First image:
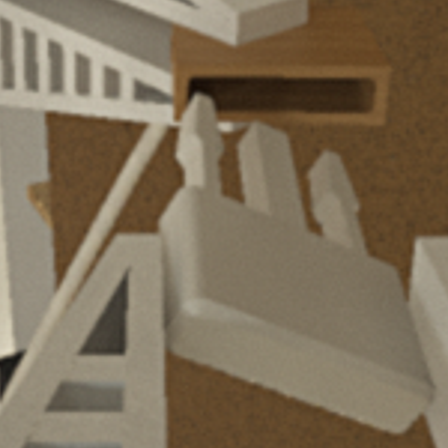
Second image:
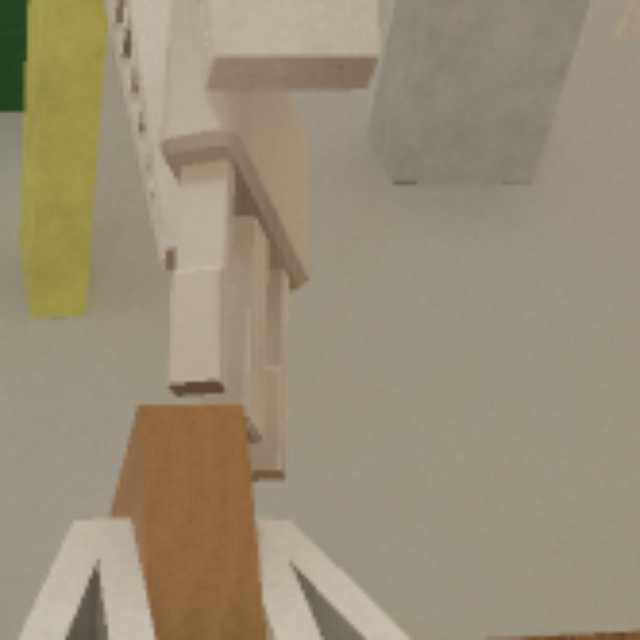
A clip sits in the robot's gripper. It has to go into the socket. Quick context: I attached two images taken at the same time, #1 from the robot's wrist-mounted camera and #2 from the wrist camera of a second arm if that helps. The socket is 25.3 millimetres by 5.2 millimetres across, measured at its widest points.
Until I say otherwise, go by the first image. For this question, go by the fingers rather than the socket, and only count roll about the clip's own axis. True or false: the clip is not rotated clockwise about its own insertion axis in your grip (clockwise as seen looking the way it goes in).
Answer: False
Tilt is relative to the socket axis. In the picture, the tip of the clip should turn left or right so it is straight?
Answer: left
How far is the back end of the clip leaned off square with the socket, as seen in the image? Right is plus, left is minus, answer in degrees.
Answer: -2°
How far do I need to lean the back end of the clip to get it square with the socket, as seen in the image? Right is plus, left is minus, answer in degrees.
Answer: 2°
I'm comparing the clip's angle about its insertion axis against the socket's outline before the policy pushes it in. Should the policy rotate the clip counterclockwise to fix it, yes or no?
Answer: Yes.
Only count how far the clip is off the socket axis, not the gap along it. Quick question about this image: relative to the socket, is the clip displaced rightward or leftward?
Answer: It's displaced leftward.
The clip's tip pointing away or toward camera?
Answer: toward
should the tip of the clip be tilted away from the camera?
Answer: yes
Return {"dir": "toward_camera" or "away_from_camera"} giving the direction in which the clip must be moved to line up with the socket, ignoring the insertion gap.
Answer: {"dir": "toward_camera"}
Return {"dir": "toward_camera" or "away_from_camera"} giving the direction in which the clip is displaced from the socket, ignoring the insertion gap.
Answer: {"dir": "away_from_camera"}
